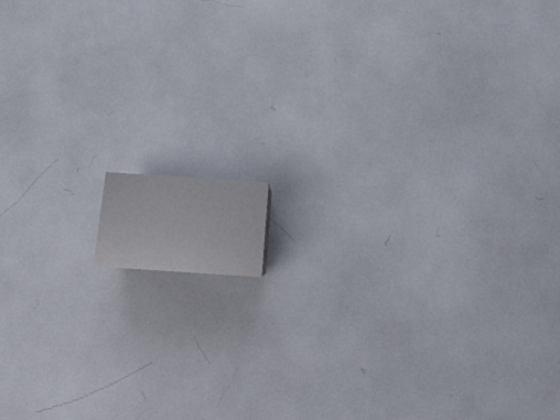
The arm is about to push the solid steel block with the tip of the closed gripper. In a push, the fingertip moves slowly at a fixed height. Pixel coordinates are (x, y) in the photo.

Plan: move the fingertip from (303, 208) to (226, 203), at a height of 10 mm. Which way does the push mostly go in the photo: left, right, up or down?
left

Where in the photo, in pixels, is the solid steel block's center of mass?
(191, 225)

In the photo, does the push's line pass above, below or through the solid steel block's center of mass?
Above it

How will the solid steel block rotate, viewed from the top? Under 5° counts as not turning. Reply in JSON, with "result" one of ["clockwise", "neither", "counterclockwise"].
{"result": "counterclockwise"}
